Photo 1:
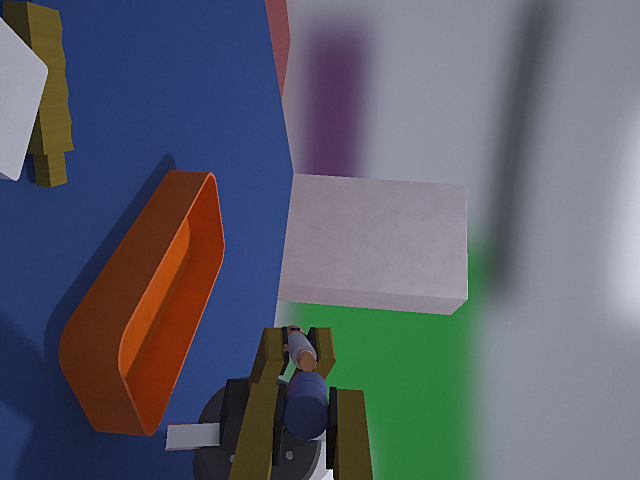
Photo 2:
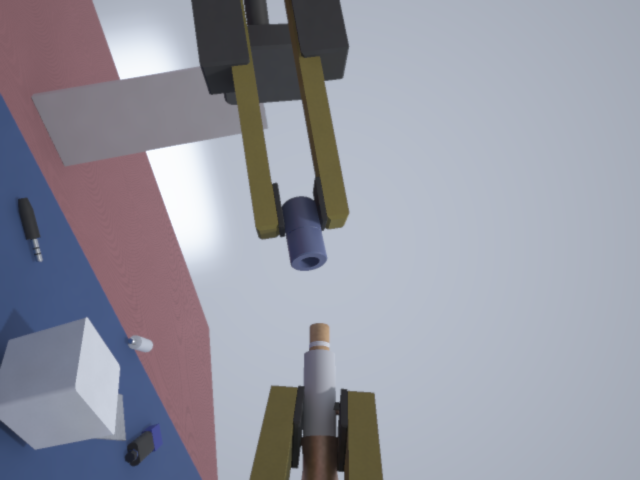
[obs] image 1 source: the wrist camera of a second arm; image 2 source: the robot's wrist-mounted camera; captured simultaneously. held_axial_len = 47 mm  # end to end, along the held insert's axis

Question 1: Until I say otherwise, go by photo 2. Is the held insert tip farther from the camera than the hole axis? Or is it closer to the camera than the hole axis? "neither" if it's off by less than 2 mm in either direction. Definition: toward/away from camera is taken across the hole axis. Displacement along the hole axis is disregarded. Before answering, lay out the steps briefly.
Photo 2: leading end at (319, 326), hole at (309, 262)
Photo 1: leading end at (308, 363), hole at (307, 389)
Let g be the gap along the axis, d the offset away from photo 2's camera, and s the offset to the right in photo 2
s ≈ -0.7 mm
In photo 2 it looks 20.9 mm out along the axis: 0.88 g + 0.48 d = 20.9
In photo 1 it looks 9.4 mm out along the axis: 0.31 g + 0.95 d - 0.07 s = 9.4
Solving: g = 22.4 mm, d = 2.5 mm
=> farther
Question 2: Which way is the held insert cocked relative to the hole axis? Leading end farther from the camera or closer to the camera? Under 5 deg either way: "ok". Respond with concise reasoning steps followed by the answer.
Leading end at (319, 326)
30 mm back along its center line: (319, 423)
If it were straight, that would be at (337, 422)
The difference has a component of 0.4 px closer to the camera
At about 0.64 px/mm, that's 0.4 / 0.64 = 0.6 mm
Its back end leans asin(0.6 / 30) = 1° that way, so its leading end points farther from the camera
=> ok
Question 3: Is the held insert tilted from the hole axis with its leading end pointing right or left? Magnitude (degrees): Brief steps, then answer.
Leading end at (319, 326)
30 mm back along its center line: (319, 423)
If it were straight, that would be at (337, 422)
The difference has a component of 18.0 px left
At about 3.44 px/mm, that's 18.0 / 3.44 = 5.2 mm
Its back end leans asin(5.2 / 30) = 10° that way, so its leading end points right
=> right, 10 deg
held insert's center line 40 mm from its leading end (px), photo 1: (294, 340)
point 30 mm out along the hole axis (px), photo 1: (309, 365)
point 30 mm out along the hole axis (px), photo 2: (325, 345)
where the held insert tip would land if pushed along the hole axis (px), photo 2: (307, 266)
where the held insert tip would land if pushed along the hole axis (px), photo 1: (306, 381)
